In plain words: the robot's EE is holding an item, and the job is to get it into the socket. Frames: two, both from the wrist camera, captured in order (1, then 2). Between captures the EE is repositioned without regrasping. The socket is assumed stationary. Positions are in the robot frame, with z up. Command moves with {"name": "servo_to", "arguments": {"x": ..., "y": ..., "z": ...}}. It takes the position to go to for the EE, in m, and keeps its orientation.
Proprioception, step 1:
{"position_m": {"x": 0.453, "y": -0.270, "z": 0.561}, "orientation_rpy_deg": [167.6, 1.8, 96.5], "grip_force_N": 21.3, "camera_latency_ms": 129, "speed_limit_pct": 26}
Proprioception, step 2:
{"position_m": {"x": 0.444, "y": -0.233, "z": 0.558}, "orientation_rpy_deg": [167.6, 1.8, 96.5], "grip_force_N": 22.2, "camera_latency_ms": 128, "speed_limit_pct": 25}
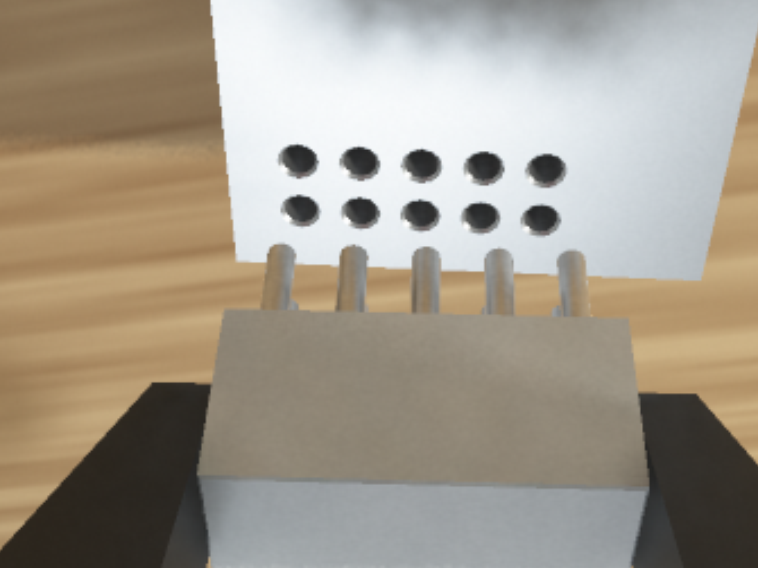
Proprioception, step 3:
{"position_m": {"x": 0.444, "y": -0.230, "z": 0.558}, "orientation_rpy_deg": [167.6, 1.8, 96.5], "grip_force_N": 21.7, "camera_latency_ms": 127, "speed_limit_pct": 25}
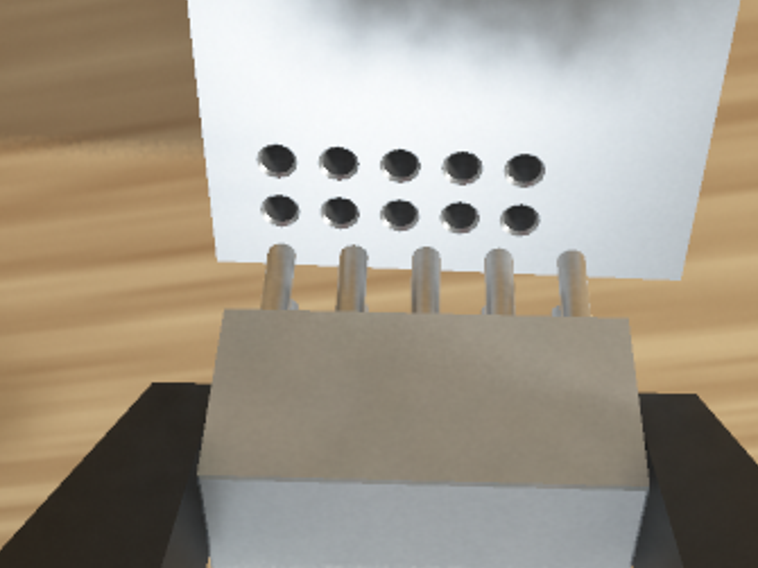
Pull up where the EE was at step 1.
{"x": 0.453, "y": -0.270, "z": 0.561}
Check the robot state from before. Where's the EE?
{"x": 0.444, "y": -0.230, "z": 0.558}
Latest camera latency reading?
127 ms
